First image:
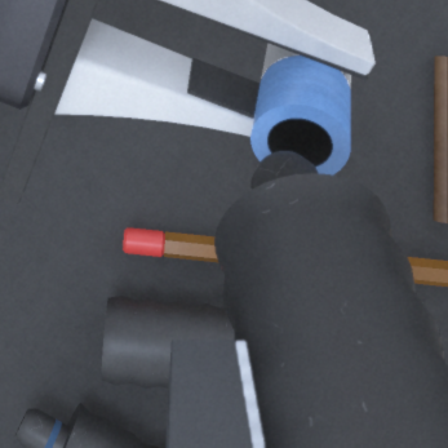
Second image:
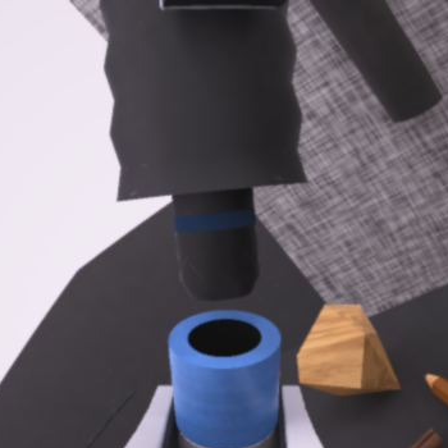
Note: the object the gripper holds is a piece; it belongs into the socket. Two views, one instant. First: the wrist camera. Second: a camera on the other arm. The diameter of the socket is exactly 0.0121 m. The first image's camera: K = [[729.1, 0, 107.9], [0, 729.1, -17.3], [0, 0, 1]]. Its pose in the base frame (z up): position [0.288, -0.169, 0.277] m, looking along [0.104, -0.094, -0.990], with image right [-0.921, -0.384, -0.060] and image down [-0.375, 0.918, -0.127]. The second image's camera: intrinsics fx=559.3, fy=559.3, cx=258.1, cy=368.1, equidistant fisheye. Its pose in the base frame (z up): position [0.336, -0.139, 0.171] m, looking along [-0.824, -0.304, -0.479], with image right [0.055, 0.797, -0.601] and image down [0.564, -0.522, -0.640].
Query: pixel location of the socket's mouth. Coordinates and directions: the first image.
(299, 143)
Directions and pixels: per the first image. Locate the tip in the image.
(281, 170)
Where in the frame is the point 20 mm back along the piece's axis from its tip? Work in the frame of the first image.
(308, 262)
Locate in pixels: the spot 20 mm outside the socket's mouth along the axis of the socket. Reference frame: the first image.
(292, 222)
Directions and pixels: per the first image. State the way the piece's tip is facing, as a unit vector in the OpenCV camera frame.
[0.00, -0.48, 0.88]
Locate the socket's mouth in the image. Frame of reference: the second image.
(224, 336)
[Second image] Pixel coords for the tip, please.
(222, 294)
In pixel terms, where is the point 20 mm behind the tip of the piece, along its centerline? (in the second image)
(209, 159)
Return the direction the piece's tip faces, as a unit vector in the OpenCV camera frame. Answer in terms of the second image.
[0.08, 0.94, 0.32]
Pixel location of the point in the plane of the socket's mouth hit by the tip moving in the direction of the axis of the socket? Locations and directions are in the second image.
(223, 346)
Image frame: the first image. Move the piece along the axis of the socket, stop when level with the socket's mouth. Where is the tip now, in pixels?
(285, 137)
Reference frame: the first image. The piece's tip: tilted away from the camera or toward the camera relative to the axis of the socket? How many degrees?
Toward, 1°
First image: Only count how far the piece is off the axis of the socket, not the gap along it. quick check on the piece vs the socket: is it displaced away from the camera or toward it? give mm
toward the camera, 1 mm
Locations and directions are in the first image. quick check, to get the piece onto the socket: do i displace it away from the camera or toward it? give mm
away from the camera, 1 mm
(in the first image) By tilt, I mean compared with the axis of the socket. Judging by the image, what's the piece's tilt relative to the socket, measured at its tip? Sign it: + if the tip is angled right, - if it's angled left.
-16°
